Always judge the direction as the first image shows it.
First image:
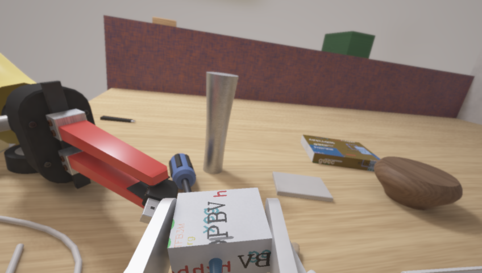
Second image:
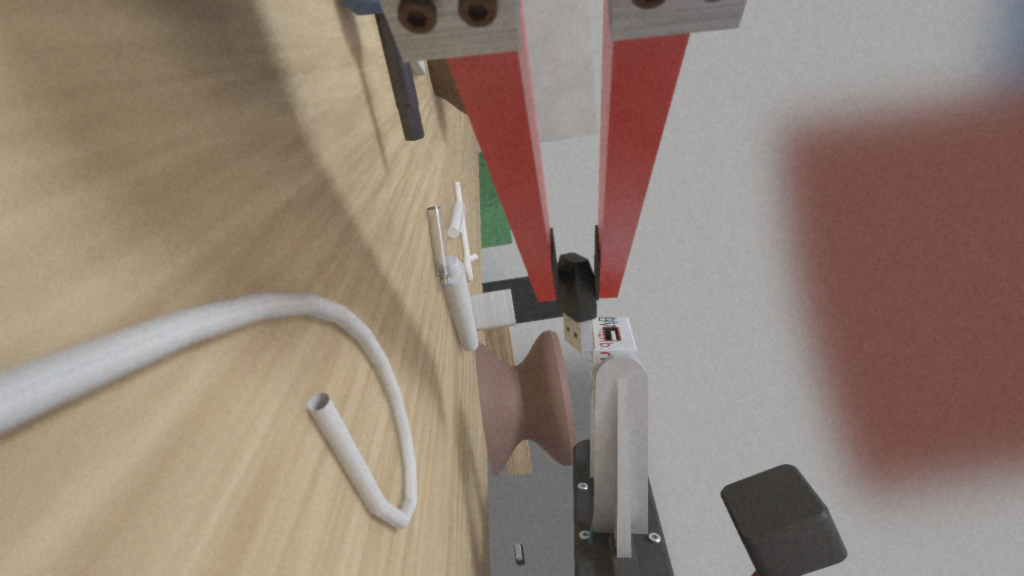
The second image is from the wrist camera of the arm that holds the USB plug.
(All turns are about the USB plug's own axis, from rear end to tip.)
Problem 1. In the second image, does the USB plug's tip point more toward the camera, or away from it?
away

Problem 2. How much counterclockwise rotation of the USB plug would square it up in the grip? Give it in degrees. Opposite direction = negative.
27.7

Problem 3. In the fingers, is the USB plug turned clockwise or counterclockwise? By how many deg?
clockwise, 27.7 degrees
